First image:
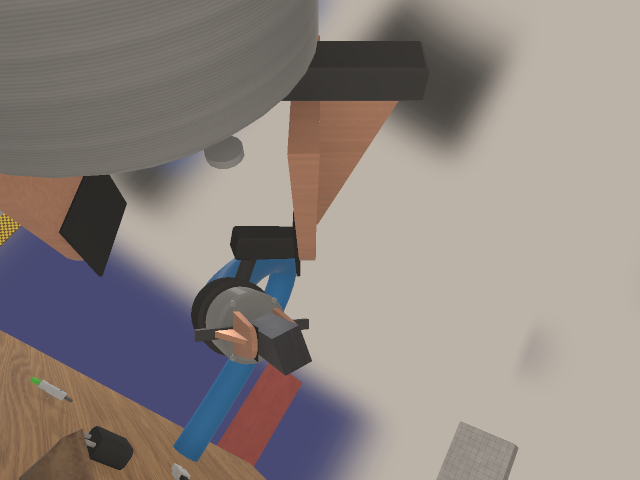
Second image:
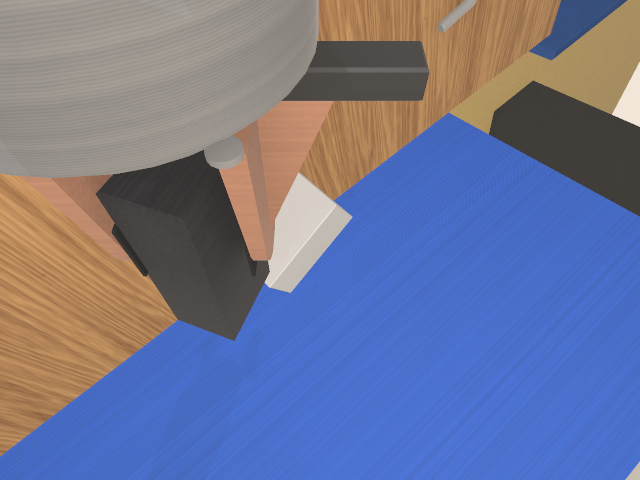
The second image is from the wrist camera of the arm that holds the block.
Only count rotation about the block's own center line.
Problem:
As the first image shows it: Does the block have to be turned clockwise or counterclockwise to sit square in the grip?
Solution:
Clockwise
